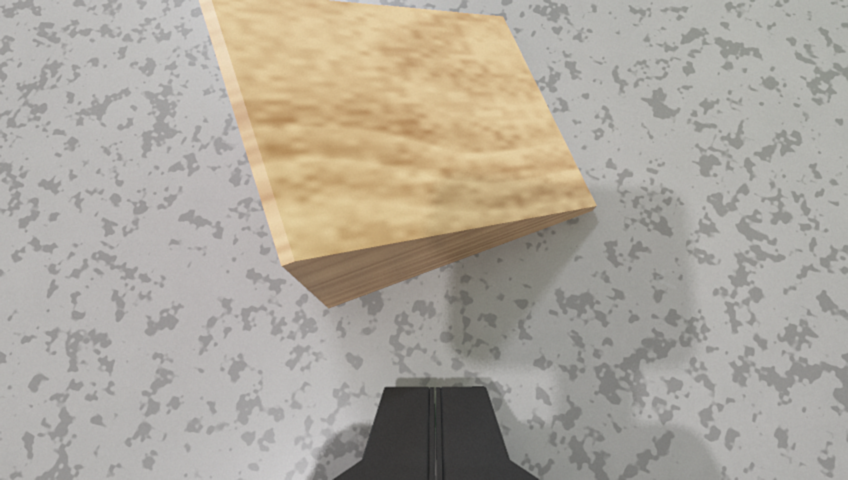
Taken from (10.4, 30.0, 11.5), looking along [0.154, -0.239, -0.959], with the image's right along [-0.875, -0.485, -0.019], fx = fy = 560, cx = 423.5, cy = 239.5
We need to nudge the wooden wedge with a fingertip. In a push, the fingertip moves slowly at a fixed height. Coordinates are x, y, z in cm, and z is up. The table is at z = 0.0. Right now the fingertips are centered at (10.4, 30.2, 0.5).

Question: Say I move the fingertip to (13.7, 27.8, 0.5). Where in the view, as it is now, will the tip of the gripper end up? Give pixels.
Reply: (350, 226)

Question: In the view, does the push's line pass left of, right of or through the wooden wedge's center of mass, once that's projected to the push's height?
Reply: Left of it

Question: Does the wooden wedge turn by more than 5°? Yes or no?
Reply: Yes
